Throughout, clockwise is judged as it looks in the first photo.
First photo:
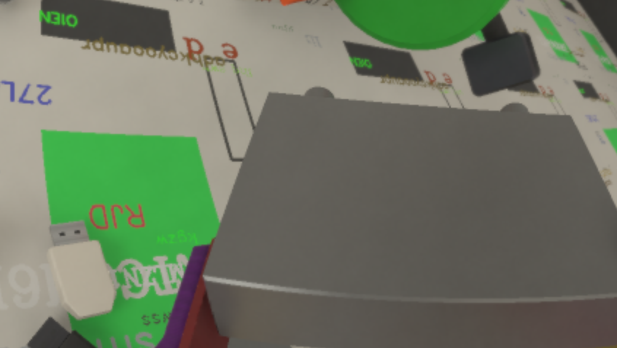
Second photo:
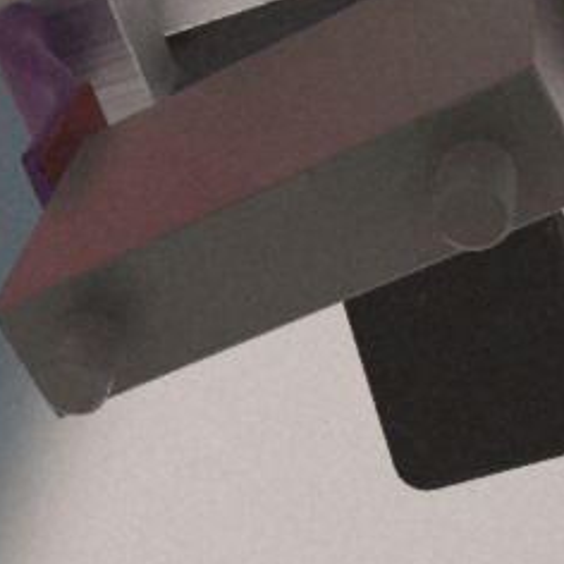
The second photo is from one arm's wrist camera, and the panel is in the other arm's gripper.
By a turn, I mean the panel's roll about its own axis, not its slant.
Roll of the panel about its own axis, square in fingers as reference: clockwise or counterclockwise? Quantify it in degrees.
Clockwise, 9 degrees
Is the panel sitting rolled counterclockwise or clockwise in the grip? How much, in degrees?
Clockwise, 9 degrees
